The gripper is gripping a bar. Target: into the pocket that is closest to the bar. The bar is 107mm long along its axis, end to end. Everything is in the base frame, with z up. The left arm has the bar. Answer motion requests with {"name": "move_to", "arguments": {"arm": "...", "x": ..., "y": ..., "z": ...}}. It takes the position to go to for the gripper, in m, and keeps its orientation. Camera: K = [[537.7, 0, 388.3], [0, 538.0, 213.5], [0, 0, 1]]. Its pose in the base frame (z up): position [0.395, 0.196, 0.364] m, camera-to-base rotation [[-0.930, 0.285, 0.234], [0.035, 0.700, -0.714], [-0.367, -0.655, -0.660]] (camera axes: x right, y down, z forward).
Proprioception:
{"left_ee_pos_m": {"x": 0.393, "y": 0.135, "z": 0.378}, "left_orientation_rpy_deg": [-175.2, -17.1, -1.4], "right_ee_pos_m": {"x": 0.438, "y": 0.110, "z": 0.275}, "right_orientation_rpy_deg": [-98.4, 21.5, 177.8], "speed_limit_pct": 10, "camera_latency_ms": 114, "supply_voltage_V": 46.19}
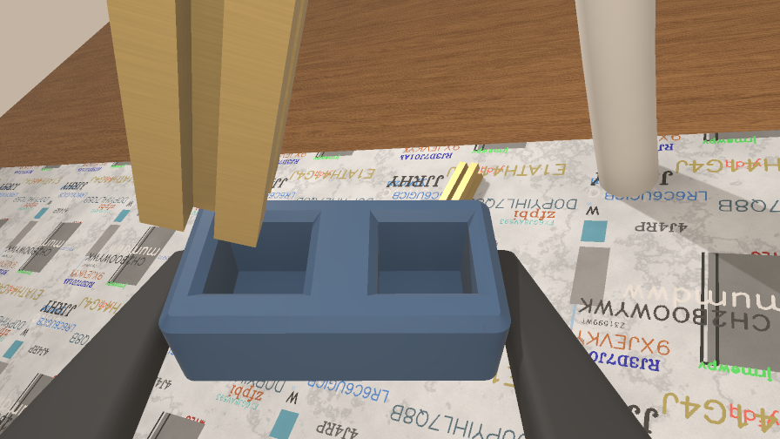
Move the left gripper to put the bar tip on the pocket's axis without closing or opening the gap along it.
{"name": "move_to", "arguments": {"arm": "left", "x": 0.389, "y": 0.132, "z": 0.376}}
